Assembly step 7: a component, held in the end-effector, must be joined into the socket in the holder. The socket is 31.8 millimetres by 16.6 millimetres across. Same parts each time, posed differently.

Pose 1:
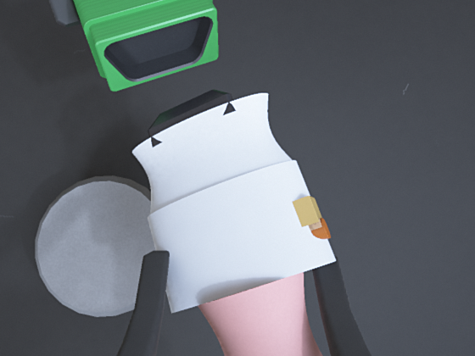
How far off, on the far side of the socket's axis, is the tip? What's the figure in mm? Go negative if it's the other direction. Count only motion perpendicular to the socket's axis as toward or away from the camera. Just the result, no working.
14.5

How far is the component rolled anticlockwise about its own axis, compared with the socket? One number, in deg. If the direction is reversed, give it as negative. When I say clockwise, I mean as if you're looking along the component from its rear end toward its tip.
25

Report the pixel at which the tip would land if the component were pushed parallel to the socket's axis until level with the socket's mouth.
(179, 80)

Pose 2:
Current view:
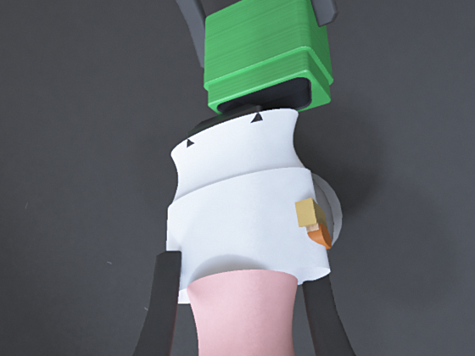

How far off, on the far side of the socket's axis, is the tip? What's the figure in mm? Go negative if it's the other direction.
5.9

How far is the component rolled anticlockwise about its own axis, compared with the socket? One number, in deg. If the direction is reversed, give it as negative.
-3

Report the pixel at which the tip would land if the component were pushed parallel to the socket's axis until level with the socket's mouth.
(230, 114)

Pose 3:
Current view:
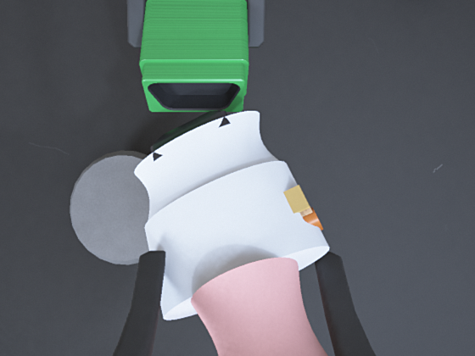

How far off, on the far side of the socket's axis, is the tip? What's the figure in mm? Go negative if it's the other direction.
-2.1

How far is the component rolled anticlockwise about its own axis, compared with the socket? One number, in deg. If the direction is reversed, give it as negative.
20

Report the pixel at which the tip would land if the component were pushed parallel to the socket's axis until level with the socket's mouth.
(192, 94)

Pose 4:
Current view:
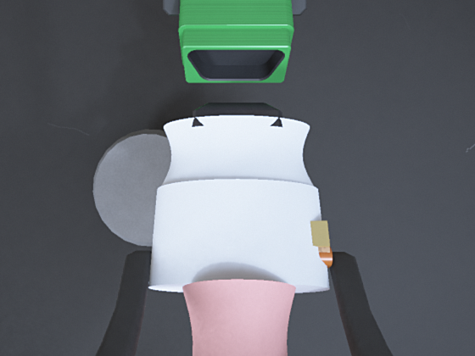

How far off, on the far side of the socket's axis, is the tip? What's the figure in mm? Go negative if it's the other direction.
0.0

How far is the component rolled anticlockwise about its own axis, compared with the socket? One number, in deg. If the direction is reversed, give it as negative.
0

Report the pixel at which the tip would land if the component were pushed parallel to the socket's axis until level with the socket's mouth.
(235, 66)

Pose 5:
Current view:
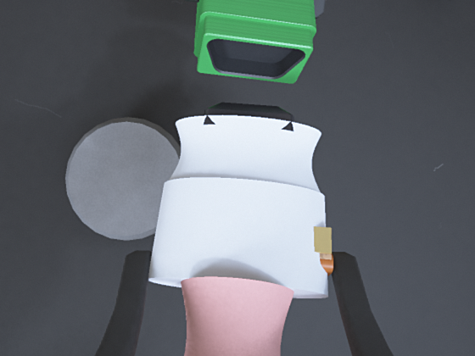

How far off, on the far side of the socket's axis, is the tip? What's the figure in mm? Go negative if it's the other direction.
4.9

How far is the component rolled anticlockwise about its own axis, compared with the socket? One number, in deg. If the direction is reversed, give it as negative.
10

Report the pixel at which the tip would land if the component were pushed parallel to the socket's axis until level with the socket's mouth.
(248, 70)

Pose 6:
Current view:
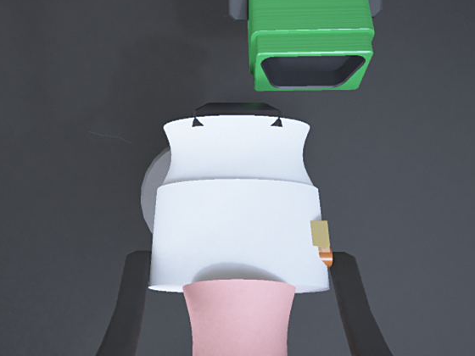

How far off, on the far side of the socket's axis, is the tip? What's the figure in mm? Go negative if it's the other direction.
2.2

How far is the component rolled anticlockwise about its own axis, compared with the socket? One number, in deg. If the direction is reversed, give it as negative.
-1

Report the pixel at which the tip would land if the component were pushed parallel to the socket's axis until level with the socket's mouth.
(235, 83)

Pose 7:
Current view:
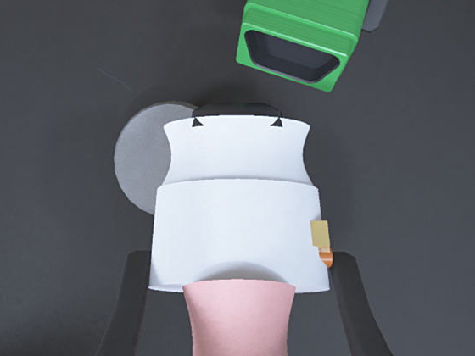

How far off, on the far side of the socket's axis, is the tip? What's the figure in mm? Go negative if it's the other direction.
5.4

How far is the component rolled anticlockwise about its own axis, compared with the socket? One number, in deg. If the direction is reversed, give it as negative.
4

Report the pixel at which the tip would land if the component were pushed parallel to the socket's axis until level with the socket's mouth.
(256, 59)

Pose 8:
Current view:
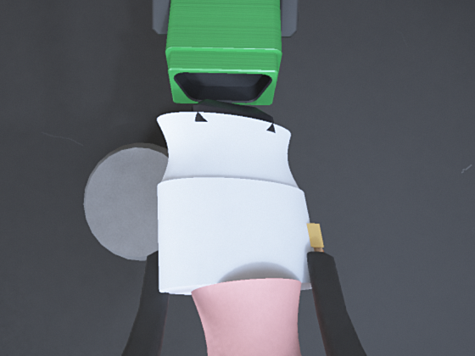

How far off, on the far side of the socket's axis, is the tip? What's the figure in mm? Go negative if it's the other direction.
-2.3

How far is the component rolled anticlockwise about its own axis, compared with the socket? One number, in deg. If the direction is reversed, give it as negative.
-25

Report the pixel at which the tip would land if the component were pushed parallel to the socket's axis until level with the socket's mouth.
(226, 84)
